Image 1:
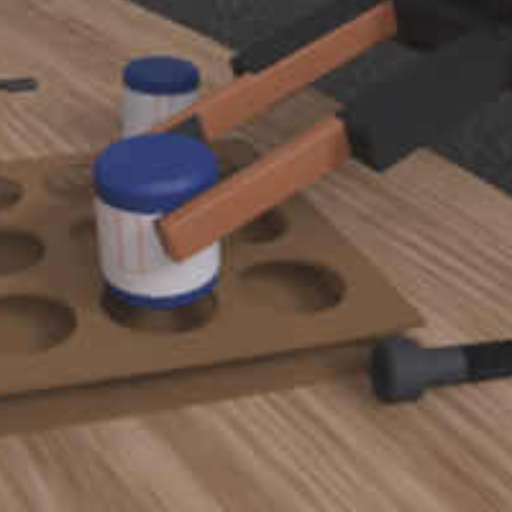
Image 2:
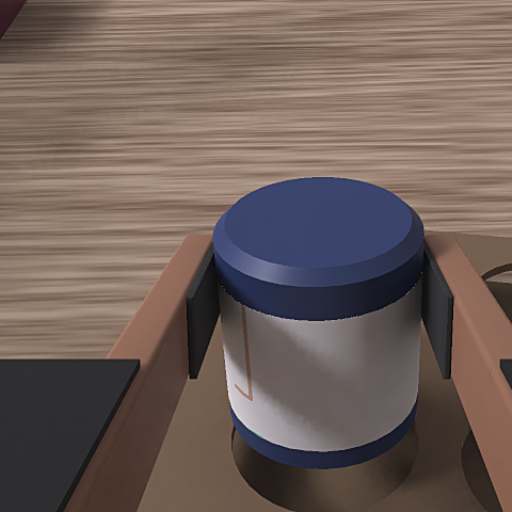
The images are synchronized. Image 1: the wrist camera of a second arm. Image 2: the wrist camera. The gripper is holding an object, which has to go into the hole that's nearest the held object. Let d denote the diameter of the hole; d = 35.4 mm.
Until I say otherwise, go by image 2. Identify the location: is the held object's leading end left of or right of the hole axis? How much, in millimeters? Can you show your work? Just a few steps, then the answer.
Bottom at (323, 408), hole at (324, 434)
Gap along the axis ≈ 7.6 mm
Pushed straight in, it lands at (324, 435)
Its miss has a component of 0.7 px left
Scale that way ≈ 5.28 px/mm
Offset = 0.7 / 5.28 = 0.1 mm
Answer: left, 0.1 mm

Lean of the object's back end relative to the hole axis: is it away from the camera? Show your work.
If it were straight, the object would be seen about 42° from end-on
It's seen about 48° from end-on
Its back end leans 48 - 42 = 6° away from the camera, so its bottom points towards the camera
Answer: yes
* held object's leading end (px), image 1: (161, 279)
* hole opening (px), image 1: (159, 301)
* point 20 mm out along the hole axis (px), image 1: (162, 241)
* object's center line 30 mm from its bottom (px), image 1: (156, 189)
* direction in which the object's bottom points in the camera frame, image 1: [0.12, 0.82, 0.56]
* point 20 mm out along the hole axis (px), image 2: (323, 358)
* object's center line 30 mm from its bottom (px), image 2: (319, 270)
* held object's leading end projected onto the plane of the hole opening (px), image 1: (160, 301)

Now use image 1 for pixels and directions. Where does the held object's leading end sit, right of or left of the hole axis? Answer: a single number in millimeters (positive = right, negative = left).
0.3
